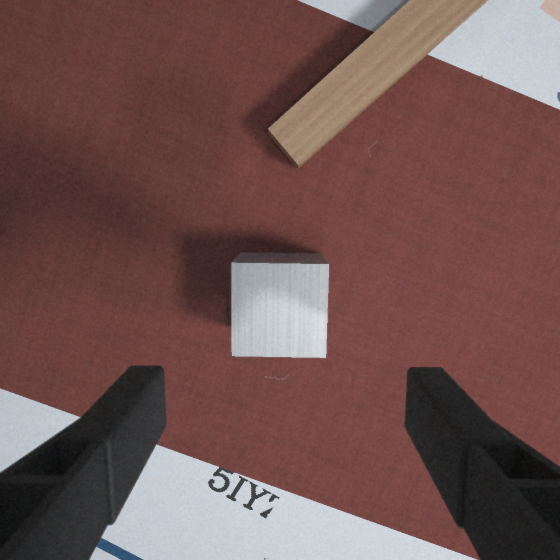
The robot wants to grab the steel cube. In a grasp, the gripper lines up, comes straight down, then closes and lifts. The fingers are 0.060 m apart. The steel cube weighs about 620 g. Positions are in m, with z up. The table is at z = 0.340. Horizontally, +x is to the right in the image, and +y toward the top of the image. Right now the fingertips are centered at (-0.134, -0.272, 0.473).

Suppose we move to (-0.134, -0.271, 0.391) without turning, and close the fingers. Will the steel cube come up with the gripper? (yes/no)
no

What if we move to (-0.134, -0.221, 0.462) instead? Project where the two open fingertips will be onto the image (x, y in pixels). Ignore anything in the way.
(168, 190) and (403, 190)

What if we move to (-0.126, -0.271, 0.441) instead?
(216, 352) and (403, 353)

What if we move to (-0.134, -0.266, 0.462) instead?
(175, 357) and (395, 358)

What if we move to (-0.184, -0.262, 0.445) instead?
(27, 325) and (220, 326)

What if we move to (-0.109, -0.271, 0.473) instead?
(267, 392) and (508, 393)

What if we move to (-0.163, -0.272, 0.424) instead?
(122, 338) and (288, 339)

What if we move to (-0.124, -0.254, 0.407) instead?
(235, 279) and (390, 280)

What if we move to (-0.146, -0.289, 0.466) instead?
(131, 442) and (351, 444)
